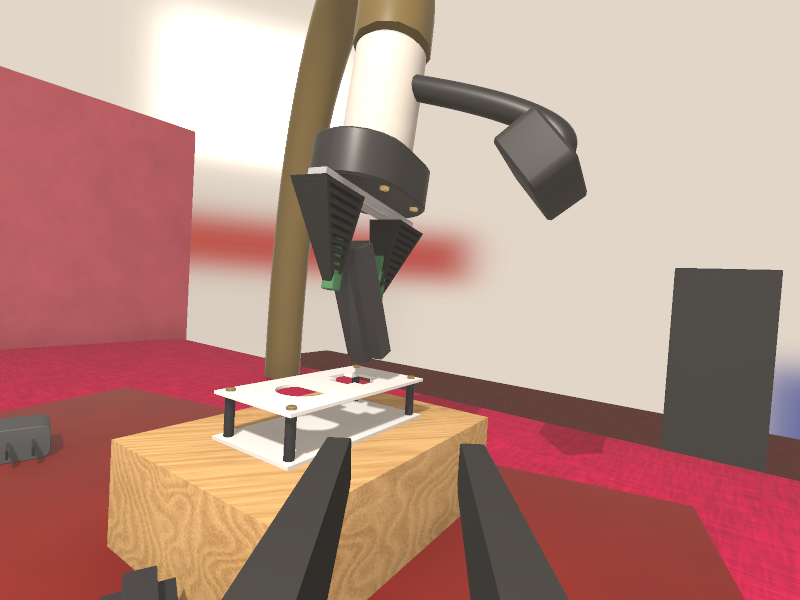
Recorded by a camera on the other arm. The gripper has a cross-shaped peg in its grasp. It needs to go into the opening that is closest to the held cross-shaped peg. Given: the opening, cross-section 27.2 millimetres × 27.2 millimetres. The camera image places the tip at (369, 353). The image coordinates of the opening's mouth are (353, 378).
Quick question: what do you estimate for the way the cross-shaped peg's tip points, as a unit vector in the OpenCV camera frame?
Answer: [0.14, 0.93, 0.34]

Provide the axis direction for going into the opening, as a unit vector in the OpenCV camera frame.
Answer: [-0.06, 1.00, 0.03]

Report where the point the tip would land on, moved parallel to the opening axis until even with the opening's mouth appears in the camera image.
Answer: (367, 379)

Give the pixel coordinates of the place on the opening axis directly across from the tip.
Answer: (354, 352)

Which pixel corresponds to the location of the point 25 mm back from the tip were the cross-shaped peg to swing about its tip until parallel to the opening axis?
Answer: (371, 311)

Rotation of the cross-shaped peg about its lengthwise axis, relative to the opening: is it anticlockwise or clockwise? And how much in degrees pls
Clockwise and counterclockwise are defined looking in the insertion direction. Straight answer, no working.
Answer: 5.6° anticlockwise

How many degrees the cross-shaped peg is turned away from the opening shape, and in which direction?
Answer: 5.6° counterclockwise

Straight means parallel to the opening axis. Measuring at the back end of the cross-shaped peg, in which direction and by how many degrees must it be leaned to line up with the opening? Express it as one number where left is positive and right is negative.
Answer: -13.0°

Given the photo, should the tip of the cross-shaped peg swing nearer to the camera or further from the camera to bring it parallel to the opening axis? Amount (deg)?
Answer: 17.9° nearer

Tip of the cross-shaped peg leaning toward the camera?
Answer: No
